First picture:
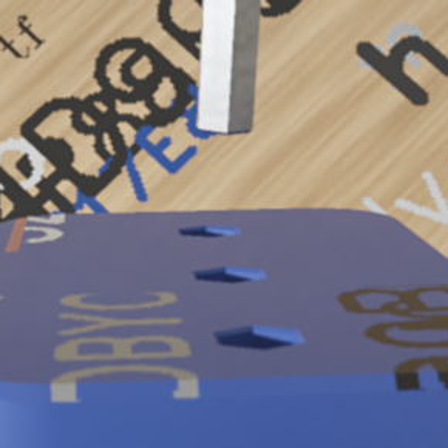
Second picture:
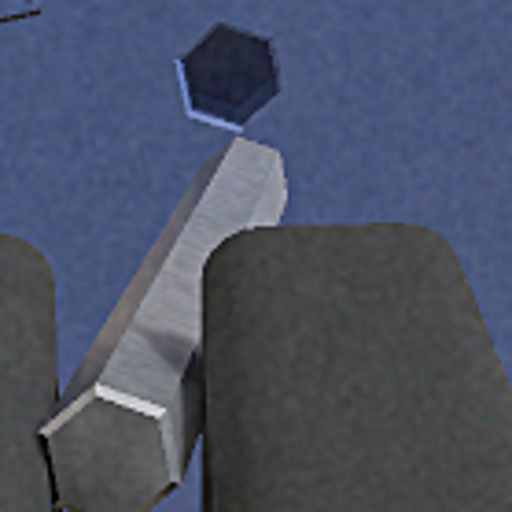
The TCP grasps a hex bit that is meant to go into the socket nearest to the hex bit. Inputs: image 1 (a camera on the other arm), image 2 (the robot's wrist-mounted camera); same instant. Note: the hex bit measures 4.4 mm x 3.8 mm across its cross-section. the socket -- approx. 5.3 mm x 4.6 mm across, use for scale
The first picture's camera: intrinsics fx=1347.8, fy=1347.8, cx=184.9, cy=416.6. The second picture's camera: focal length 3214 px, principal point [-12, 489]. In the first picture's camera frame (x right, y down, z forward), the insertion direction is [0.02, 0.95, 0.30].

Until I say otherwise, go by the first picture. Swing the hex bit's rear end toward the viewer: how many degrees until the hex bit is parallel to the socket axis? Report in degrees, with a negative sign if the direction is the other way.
-6
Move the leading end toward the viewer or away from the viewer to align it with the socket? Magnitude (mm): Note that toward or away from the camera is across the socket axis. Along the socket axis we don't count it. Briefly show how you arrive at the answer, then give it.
Leading end at [224, 129], socket at [229, 274]
Gap along the axis ≈ 9.9 mm
Pushed straight in, it lands at [225, 265]
Its miss has a component of 8.8 px away from the viewer
Scale that way ≈ 2.76 px/mm
Offset = 8.8 / 2.76 = 3.2 mm
=> Toward, 3.2 mm
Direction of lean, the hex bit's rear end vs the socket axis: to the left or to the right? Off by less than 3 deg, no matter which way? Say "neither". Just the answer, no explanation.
Right
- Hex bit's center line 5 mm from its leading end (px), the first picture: [228, 57]
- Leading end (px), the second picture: [245, 180]
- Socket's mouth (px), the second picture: [230, 77]
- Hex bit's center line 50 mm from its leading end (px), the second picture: [155, 364]
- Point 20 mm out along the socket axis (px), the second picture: [234, 161]
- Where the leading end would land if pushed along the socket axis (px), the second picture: [242, 138]
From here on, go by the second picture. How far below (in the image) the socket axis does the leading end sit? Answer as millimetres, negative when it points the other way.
3.1
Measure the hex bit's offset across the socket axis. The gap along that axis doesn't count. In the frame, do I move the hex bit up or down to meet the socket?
up
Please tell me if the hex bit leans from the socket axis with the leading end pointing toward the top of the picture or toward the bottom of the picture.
Down
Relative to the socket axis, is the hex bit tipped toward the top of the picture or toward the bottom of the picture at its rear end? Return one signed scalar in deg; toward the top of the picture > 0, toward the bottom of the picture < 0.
6
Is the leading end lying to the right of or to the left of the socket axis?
Right
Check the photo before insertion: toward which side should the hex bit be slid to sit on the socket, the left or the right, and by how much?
The left, 0.7 mm
